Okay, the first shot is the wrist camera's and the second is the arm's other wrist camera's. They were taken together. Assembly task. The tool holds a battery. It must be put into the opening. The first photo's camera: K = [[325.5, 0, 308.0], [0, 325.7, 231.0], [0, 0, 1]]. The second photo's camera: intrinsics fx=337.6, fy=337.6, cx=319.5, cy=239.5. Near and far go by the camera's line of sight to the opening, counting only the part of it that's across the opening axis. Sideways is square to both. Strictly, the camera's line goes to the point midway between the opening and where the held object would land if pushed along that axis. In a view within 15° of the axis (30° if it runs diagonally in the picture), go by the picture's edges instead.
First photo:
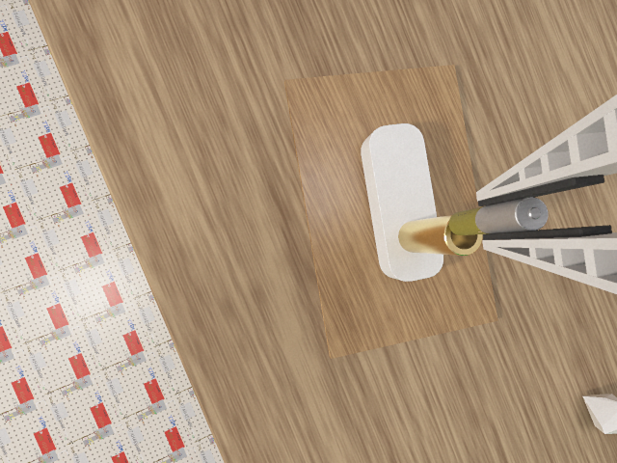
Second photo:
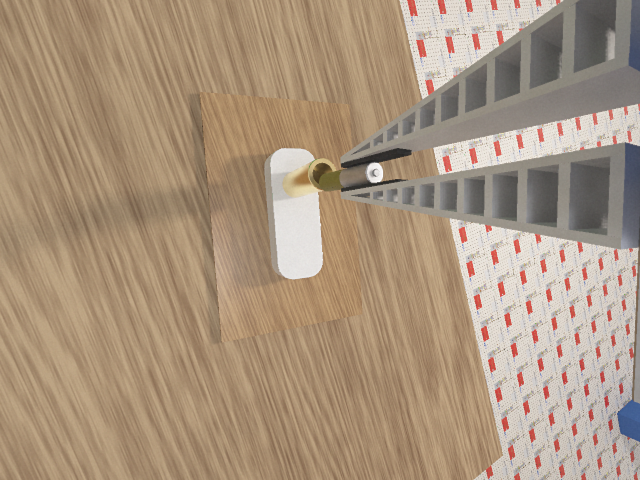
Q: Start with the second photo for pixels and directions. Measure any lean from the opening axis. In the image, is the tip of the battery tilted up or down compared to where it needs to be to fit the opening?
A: up
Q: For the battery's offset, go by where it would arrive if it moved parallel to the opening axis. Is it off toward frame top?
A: No
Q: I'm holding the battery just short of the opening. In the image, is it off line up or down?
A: down
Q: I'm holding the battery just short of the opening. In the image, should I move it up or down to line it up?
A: up
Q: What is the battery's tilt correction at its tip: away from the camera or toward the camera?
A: The tip needs 5° away from the camera.
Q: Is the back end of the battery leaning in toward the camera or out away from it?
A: away
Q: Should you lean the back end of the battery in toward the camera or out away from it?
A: toward
